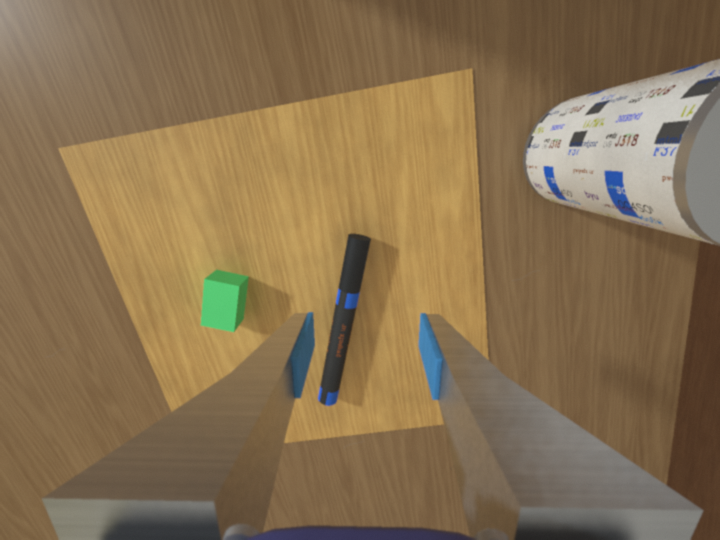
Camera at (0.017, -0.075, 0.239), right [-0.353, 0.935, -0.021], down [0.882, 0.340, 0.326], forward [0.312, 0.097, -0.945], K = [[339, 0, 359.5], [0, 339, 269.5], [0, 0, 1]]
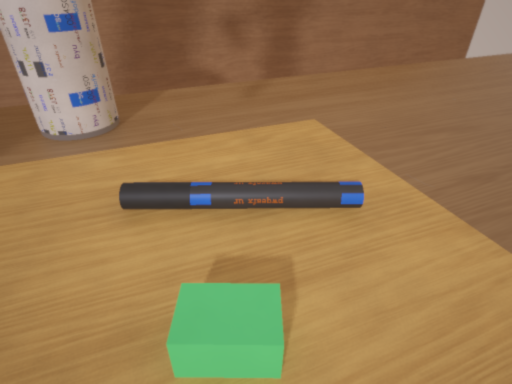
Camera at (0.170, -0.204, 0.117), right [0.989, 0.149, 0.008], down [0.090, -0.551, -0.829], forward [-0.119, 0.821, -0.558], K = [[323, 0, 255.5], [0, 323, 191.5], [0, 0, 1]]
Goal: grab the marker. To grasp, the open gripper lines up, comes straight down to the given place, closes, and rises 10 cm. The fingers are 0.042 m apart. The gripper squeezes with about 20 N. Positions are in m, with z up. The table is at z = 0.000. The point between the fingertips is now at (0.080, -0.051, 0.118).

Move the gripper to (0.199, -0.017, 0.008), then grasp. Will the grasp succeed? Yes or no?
No

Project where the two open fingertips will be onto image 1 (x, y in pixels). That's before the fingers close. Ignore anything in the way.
(327, 396) and (378, 396)
